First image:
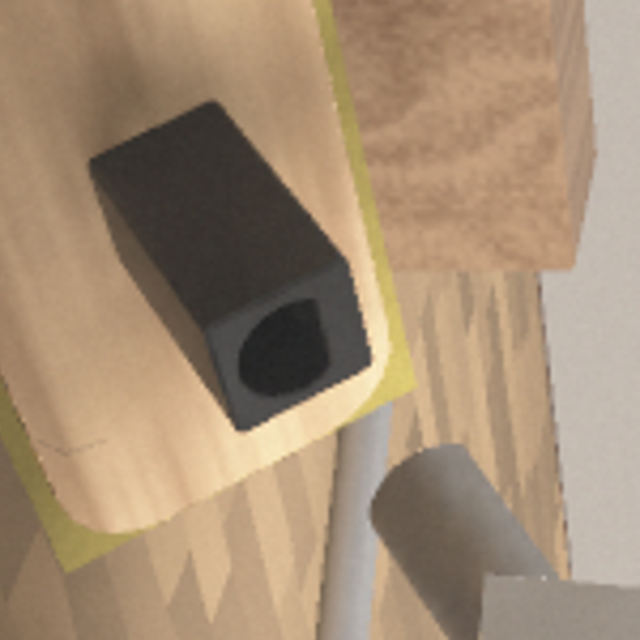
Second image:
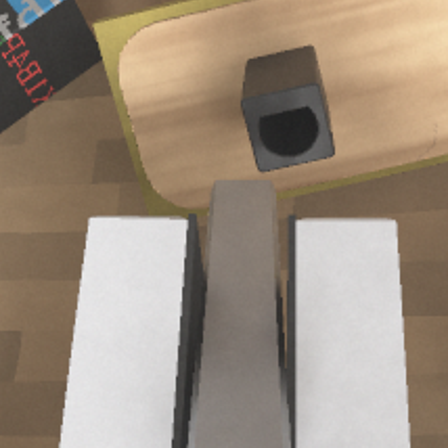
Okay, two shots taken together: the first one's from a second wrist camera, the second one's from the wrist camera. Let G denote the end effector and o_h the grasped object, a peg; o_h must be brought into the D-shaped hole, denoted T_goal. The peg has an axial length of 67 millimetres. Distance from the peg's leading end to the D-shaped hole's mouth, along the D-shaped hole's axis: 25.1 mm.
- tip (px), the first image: [423, 488]
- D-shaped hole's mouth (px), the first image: [293, 350]
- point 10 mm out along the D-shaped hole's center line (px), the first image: [347, 422]
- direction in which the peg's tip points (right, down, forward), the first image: [-0.52, -0.67, 0.53]
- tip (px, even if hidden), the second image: [243, 195]
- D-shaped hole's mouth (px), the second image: [288, 128]
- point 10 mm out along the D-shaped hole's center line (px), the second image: [288, 149]
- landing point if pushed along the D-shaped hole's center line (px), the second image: [248, 138]
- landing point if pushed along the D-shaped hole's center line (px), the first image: [274, 294]
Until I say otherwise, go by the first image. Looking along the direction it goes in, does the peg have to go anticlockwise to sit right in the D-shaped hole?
Yes
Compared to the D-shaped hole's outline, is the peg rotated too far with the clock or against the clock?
with
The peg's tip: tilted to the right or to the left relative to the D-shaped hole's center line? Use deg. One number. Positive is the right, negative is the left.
2
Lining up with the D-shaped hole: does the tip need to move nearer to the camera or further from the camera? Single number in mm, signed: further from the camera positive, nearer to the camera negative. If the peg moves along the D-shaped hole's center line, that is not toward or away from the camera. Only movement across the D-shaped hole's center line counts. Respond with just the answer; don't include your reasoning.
6.6
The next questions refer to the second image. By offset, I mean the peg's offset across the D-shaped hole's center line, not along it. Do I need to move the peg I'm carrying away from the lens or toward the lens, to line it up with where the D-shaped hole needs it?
I need to move it toward the lens.
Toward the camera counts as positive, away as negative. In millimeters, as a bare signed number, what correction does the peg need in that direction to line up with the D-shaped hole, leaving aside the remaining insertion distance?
2.0
